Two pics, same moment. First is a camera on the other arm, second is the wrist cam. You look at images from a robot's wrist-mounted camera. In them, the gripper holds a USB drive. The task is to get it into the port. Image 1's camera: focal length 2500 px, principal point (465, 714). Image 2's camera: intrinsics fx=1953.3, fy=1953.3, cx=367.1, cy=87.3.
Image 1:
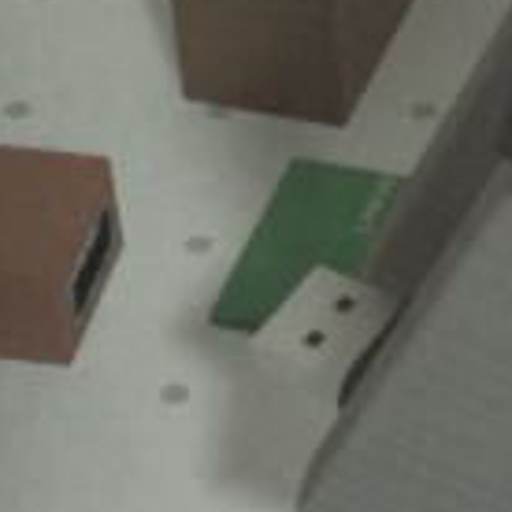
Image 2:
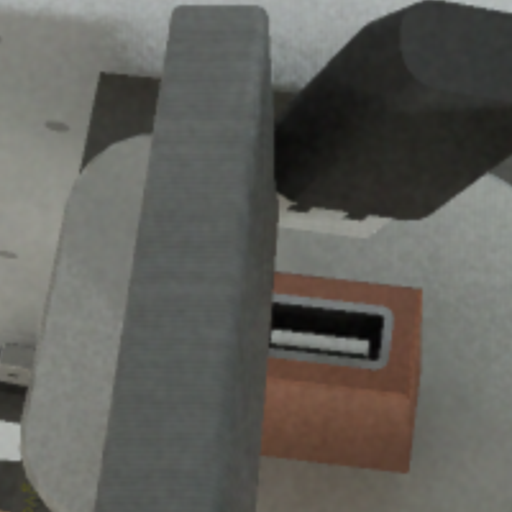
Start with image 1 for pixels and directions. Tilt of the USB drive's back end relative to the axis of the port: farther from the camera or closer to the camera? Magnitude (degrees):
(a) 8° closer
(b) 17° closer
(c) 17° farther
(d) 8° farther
b

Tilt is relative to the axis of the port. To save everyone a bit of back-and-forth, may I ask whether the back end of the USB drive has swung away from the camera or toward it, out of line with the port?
Toward

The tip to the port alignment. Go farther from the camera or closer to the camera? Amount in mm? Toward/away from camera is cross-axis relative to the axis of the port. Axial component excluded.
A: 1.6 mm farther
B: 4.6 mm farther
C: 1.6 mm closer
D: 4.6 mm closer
D

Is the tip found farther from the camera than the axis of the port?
Yes

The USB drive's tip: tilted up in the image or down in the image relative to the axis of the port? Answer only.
Up

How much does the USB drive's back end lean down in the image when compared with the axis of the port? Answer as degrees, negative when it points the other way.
15

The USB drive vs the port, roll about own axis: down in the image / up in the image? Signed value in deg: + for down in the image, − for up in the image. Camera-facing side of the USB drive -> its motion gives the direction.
7

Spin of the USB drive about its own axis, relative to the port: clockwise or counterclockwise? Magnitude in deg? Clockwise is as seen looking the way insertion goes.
Counterclockwise, 7°

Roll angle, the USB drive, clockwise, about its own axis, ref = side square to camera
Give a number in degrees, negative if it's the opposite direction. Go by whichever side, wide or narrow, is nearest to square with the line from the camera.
34
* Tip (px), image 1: (286, 316)
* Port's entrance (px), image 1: (91, 261)
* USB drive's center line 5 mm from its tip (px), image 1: (326, 334)
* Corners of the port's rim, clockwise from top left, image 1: (106, 203), (112, 240), (77, 320), (70, 283)
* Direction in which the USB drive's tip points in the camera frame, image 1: [-0.83, -0.42, 0.36]
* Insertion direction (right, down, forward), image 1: [-0.98, -0.14, 0.14]
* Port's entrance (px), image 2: (320, 330)
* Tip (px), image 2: (306, 207)
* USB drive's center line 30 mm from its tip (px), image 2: (436, 93)
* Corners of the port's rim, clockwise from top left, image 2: (262, 300), (385, 315), (379, 361), (255, 346)
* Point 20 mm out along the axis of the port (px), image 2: (311, 263)
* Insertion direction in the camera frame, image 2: [0.02, 0.41, 0.91]
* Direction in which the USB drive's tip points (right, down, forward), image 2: [-0.36, 0.35, 0.86]
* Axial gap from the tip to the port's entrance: 19.4 mm
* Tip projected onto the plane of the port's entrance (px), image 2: (315, 277)
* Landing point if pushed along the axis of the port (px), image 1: (102, 295)

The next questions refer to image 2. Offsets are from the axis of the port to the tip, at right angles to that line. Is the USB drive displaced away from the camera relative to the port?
Yes

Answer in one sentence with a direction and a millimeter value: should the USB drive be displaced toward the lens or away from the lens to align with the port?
It should be displaced 5.6 mm toward the lens.

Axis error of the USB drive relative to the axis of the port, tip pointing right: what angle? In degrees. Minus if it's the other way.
-22

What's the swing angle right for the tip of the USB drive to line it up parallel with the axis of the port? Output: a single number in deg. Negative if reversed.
22
